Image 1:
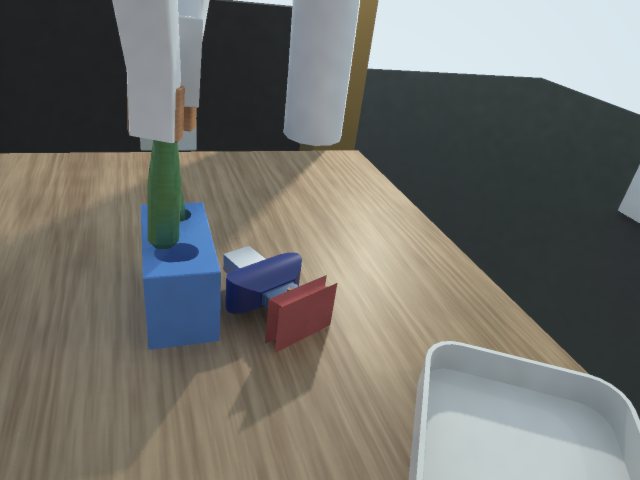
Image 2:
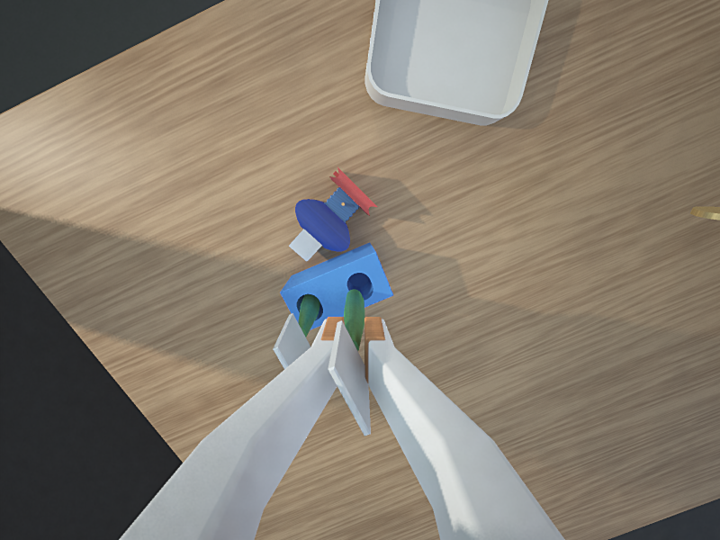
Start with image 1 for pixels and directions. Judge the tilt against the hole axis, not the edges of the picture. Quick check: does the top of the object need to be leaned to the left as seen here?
Yes.
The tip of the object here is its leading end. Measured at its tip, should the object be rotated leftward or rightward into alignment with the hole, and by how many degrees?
Rightward, 3.3°
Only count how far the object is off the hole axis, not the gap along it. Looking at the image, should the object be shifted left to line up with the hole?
No
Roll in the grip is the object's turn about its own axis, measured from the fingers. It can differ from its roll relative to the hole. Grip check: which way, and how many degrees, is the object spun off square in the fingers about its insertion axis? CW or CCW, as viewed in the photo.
CCW 24.9°
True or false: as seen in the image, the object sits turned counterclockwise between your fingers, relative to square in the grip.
True
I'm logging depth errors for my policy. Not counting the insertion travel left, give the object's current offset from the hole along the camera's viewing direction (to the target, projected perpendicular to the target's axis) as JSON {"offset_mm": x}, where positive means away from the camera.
{"offset_mm": 6.5}
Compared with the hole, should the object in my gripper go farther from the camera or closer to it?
It should go closer to the camera.
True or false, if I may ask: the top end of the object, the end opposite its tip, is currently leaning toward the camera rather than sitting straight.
False
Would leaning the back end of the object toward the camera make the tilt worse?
No
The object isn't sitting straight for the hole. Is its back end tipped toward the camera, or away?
Away
